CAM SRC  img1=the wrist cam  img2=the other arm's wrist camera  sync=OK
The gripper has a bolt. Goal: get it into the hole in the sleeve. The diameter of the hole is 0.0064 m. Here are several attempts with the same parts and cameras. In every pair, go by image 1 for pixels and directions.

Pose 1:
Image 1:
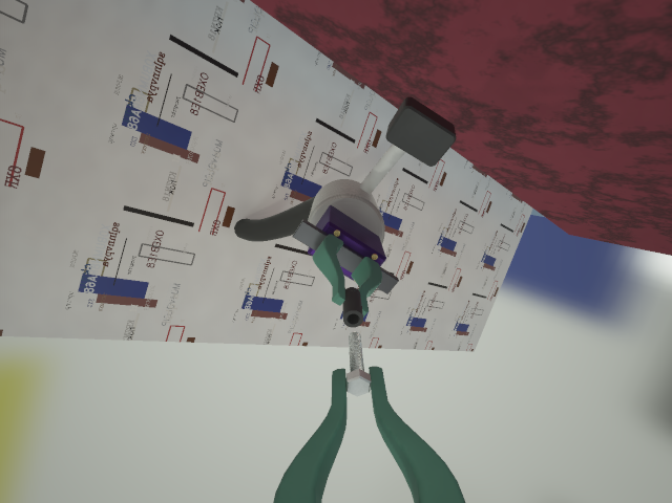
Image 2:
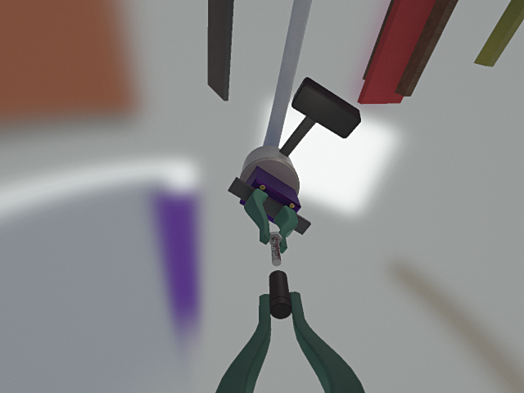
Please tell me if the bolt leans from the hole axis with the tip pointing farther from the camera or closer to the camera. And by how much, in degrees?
0°
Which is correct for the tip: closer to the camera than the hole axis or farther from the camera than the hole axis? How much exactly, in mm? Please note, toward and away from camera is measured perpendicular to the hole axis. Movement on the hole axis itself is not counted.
0.0 mm
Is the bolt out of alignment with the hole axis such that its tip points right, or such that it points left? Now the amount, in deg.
0°
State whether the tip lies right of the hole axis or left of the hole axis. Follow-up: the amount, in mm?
0.0 mm

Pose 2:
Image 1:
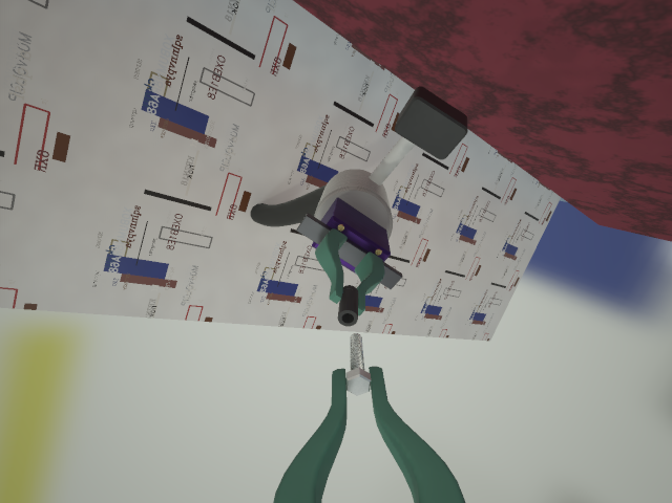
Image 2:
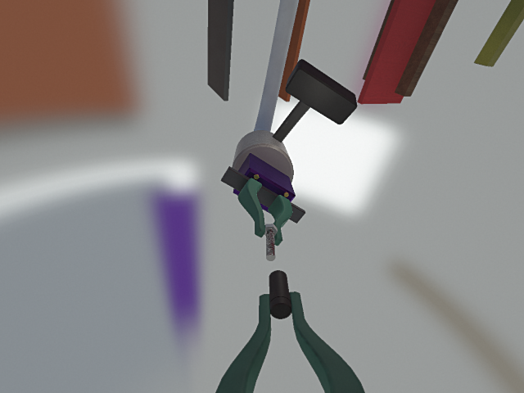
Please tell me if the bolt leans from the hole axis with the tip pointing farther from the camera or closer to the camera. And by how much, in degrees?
6° farther
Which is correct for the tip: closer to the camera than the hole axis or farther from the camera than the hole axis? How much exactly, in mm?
0.6 mm closer
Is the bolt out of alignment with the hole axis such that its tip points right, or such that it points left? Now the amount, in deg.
3° left
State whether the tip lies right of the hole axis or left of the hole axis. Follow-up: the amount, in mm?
4.5 mm right

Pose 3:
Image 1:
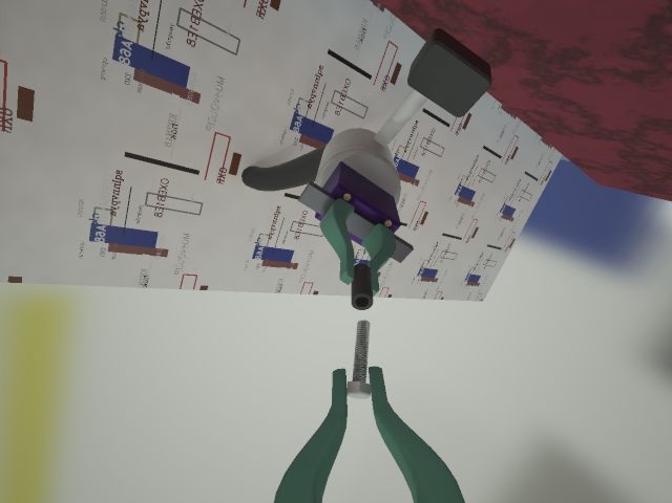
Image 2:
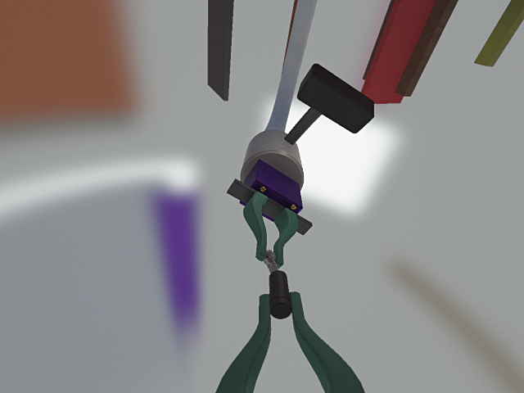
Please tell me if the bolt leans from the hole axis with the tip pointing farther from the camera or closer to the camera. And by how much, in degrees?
20° closer
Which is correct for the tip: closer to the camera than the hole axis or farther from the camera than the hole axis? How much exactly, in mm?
3.1 mm farther
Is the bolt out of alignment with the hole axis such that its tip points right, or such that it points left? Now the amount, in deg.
6° right
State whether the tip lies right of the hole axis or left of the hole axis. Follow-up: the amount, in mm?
0.4 mm right

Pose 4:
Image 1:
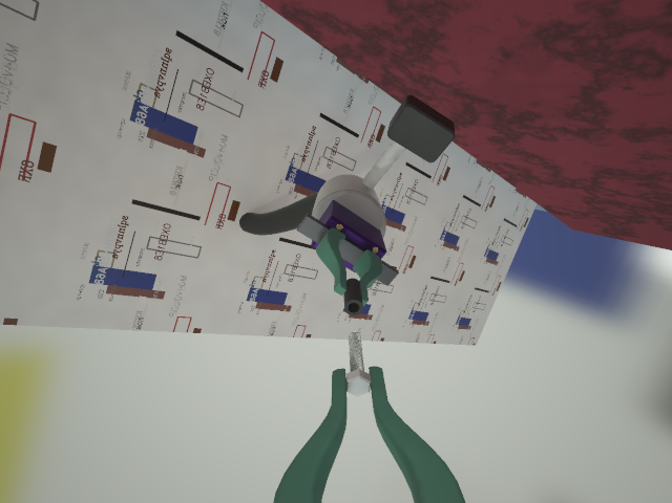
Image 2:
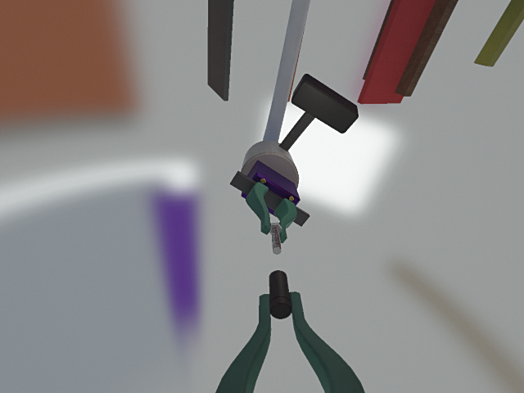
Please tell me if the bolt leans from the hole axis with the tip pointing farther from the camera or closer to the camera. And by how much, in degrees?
1° farther
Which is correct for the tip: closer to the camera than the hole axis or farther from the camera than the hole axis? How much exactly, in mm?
1.1 mm closer
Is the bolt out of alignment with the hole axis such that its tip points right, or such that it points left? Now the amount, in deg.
1° left
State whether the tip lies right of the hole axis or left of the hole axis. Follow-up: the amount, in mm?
0.4 mm left
